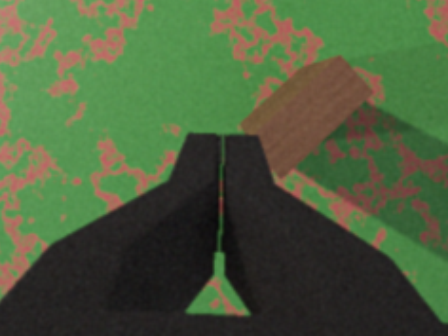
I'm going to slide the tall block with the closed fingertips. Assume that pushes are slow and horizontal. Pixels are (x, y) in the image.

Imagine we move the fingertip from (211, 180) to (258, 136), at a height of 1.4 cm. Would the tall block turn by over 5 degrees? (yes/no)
no
